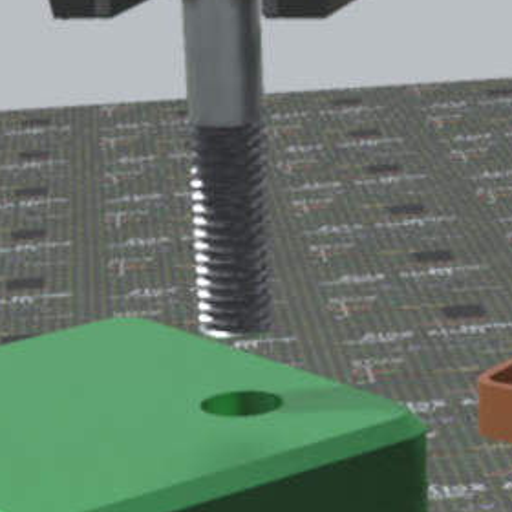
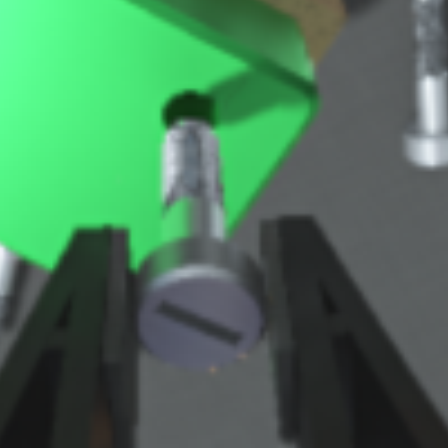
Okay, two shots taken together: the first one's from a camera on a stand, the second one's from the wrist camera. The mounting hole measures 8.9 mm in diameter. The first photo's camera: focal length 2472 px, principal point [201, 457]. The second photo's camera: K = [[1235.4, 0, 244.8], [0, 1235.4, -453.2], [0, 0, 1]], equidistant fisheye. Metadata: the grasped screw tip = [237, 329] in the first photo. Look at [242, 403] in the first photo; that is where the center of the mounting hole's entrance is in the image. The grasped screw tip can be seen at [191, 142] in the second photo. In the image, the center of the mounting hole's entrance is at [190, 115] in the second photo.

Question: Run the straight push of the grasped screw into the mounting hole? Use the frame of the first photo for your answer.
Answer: Yes. It's lined up and straight, so push it straight in.

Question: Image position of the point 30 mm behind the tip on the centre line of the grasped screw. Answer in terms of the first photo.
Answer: [222, 39]

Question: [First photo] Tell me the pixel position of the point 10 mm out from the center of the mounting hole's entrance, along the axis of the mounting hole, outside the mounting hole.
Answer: [237, 311]

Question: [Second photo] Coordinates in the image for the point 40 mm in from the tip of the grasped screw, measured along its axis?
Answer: [198, 299]

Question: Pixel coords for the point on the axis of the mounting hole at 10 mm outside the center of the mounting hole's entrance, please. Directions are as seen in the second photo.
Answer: [191, 146]

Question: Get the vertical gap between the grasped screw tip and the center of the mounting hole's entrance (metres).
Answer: 0.0082 m

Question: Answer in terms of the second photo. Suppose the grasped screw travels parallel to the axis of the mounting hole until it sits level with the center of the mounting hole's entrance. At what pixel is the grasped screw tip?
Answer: [190, 117]

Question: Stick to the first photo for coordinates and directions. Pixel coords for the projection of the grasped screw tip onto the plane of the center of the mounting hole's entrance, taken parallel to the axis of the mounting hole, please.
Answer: [241, 404]
